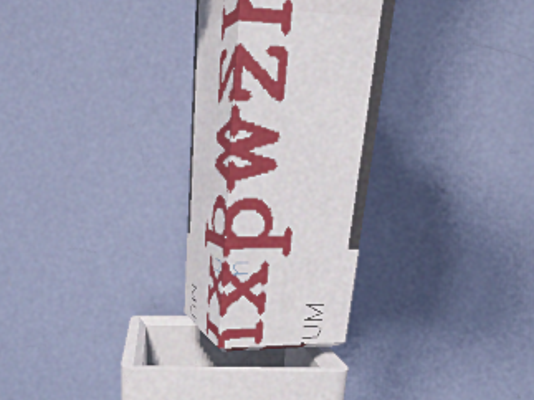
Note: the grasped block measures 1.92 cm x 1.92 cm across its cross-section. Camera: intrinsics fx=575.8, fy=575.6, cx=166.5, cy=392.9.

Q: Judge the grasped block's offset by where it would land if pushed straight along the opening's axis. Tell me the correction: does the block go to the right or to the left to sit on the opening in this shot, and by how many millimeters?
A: To the left, 5 millimeters
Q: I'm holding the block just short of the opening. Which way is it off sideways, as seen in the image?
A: Right.
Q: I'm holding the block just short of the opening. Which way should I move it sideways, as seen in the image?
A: Left.
